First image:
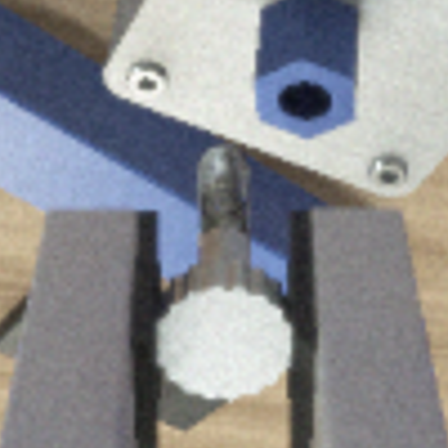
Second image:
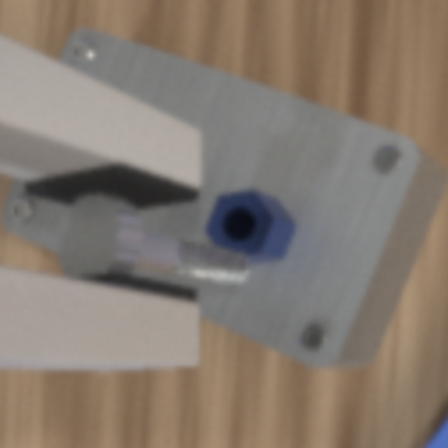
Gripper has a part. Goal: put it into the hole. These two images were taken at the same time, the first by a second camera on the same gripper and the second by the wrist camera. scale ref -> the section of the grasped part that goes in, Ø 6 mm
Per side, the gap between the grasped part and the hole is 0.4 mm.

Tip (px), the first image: [224, 165]
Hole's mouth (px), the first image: [305, 101]
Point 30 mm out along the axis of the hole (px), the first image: [291, 295]
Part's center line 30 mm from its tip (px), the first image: [224, 310]
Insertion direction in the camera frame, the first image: [0.08, -0.77, 0.64]
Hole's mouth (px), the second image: [239, 224]
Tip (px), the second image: [237, 269]
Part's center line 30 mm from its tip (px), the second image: [114, 244]
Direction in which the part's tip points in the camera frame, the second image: [0.60, 0.00, 0.80]
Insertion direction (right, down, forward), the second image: [0.33, -0.08, 0.94]
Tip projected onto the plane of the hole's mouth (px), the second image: [255, 272]
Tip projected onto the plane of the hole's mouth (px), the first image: [229, 113]
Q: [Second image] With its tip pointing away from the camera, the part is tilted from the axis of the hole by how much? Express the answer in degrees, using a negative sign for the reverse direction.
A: -18.1
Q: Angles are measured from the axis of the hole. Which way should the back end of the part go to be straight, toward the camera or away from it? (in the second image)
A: Toward the camera, by 18.1°.
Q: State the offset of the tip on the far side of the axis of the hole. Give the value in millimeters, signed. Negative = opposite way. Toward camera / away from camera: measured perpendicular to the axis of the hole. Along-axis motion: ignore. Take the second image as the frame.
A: -5.5
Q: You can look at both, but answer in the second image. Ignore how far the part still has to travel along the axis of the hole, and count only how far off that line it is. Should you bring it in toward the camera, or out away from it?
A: Out away from it
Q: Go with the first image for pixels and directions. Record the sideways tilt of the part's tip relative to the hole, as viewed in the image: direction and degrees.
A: Left, 3.8°
